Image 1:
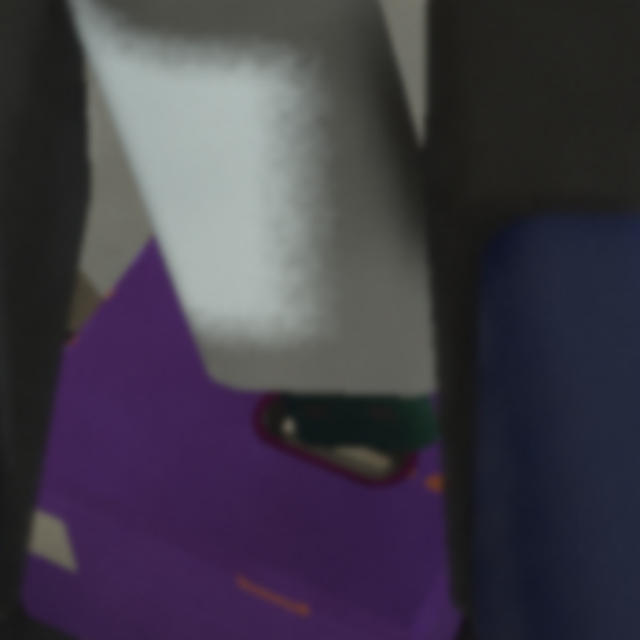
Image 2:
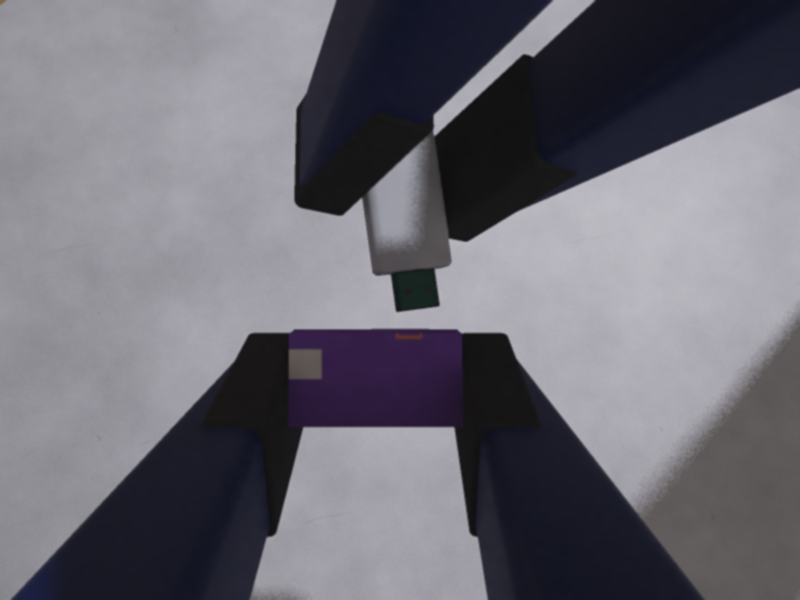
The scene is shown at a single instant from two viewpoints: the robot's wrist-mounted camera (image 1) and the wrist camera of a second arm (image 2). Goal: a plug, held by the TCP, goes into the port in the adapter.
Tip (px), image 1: (368, 433)
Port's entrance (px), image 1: (335, 435)
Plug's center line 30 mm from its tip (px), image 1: (231, 20)
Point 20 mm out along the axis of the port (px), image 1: (296, 191)
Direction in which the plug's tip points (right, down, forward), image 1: [0.23, 0.82, 0.52]
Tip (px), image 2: (418, 309)
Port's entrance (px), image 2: (400, 328)
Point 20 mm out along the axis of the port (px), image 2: (400, 218)
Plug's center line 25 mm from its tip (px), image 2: (398, 171)
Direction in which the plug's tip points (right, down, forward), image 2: [0.14, 0.99, -0.03]
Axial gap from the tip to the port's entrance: 3 mm
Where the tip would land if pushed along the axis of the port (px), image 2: (418, 328)
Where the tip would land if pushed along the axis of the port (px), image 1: (373, 472)
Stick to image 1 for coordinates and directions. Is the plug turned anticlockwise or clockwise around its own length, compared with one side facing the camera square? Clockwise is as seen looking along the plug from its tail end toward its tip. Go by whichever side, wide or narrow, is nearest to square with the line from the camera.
Clockwise
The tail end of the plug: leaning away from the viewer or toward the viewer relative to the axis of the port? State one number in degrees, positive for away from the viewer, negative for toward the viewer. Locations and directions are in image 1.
4
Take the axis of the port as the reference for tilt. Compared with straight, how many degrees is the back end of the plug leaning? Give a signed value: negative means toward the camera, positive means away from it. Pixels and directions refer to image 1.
+4°
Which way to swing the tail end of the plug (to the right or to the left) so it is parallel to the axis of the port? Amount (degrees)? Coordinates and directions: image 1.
Right, 7°
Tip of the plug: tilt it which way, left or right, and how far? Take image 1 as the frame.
7° to the left
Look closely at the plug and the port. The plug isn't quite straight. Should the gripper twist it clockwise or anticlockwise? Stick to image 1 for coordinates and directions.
clockwise
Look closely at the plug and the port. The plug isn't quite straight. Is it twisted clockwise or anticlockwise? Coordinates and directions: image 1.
anticlockwise
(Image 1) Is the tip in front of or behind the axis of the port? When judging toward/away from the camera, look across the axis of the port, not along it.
In front
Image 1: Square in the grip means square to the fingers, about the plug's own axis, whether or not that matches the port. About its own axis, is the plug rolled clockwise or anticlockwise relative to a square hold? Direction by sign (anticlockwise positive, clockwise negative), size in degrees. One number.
-13
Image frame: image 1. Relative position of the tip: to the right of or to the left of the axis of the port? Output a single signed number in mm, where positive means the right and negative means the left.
2
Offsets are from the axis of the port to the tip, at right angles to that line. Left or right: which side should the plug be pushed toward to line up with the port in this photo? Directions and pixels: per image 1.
left
